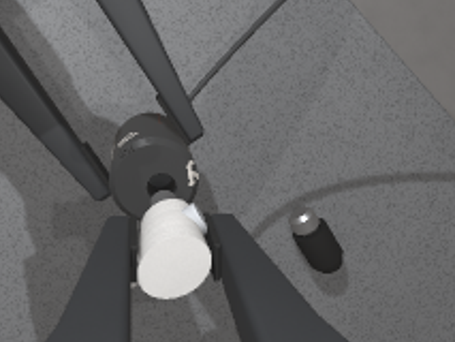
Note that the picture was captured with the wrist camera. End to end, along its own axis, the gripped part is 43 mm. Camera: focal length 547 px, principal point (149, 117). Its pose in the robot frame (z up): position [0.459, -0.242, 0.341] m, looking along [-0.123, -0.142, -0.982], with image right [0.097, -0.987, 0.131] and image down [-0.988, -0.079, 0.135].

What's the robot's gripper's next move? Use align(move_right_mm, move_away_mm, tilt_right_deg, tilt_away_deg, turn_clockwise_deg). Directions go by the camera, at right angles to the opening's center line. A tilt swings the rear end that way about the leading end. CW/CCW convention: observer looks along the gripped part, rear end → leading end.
align(0.0, 0.0, 0, 0, 0)
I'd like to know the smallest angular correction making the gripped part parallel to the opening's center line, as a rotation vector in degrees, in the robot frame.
[0, 0, 0]
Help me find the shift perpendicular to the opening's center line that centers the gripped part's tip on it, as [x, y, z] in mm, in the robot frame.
[0.0, 0.0, 0.0]
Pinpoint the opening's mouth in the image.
(161, 187)
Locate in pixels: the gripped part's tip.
(164, 202)
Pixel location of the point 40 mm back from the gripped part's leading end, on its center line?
(173, 261)
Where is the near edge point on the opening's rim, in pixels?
(159, 173)
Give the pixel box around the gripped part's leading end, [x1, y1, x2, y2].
[151, 190, 177, 215]
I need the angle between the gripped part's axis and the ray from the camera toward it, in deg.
21 degrees
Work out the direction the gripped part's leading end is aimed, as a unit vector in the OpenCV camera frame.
[-0.03, -0.21, 0.98]
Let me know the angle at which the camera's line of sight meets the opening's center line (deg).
19 degrees
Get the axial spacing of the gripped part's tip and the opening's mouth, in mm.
14.6 mm
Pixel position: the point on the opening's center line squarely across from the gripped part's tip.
(164, 202)
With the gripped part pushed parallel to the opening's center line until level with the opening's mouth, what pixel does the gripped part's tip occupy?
(161, 187)
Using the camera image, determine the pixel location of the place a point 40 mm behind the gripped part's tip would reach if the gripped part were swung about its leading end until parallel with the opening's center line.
(173, 261)
